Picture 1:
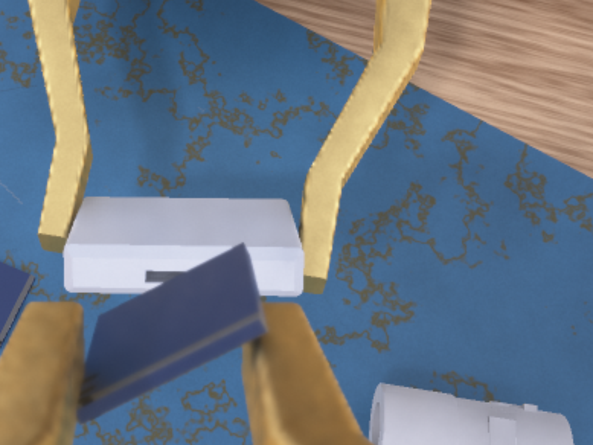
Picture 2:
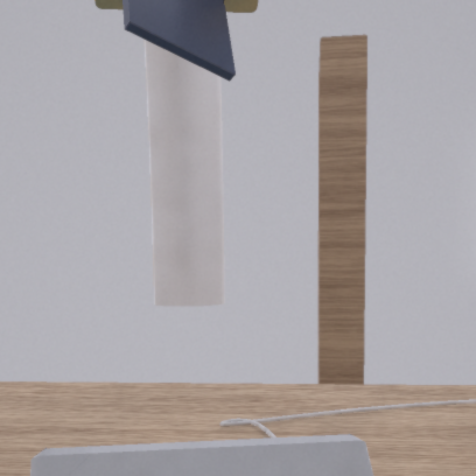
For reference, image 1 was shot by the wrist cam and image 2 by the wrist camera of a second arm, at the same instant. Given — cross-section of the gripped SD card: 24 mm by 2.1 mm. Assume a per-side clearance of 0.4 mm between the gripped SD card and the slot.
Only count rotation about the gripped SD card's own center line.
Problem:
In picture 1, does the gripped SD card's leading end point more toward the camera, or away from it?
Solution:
Away
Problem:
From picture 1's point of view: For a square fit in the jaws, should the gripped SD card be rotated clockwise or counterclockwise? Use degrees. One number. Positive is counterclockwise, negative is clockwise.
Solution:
-28
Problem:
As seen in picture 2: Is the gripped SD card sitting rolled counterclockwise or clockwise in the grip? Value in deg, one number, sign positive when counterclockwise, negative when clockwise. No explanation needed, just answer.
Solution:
-28
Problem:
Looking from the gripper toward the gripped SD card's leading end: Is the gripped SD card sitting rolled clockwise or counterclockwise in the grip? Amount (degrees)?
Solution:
28 degrees counterclockwise
